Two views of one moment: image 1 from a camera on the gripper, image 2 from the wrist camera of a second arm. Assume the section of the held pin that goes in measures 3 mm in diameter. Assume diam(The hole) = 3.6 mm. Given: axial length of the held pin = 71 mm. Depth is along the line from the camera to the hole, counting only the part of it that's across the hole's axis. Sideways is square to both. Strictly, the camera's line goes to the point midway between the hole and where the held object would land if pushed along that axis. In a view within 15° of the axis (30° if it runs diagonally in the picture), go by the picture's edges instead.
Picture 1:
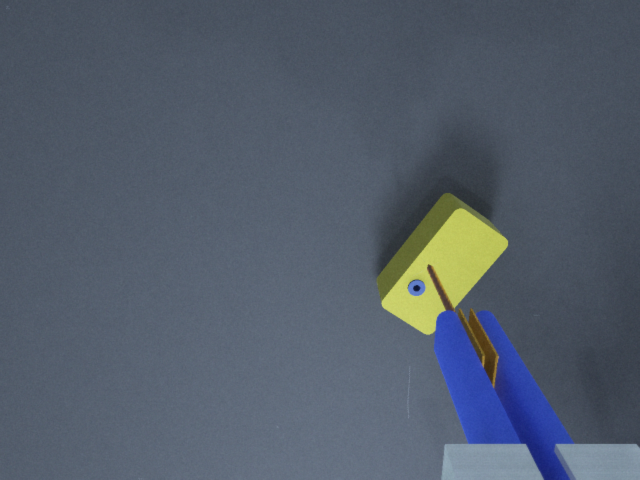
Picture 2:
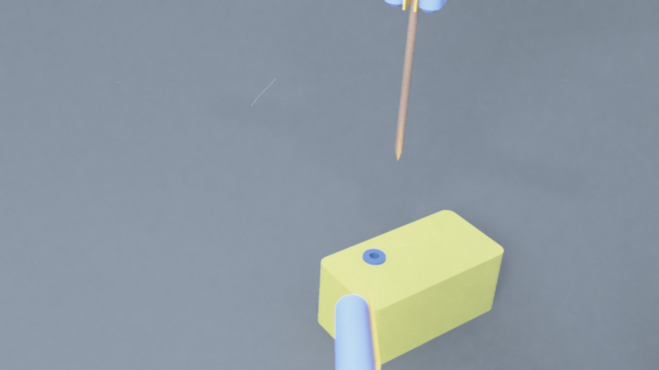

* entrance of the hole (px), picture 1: x=416, y=288
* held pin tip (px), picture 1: x=428, y=264
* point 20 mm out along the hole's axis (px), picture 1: x=424, y=307
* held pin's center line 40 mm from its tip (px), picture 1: x=448, y=307
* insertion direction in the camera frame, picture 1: [0.00, -0.35, 0.94]
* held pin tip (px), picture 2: x=397, y=160
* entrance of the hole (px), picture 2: x=374, y=255
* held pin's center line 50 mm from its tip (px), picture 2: x=411, y=32
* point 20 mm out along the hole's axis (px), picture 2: x=378, y=210
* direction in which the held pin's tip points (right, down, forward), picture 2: [-0.04, 0.83, 0.55]
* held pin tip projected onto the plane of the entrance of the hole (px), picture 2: x=391, y=219
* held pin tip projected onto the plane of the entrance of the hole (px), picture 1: x=417, y=242
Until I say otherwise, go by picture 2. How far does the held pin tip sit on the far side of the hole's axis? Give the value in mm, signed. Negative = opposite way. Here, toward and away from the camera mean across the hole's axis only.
+23.9
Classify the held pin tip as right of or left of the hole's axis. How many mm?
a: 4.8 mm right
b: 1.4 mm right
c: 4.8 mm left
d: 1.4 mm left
a
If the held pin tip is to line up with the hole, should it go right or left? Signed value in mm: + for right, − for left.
-4.8
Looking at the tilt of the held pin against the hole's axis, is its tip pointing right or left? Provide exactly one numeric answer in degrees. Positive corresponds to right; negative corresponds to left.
0.0
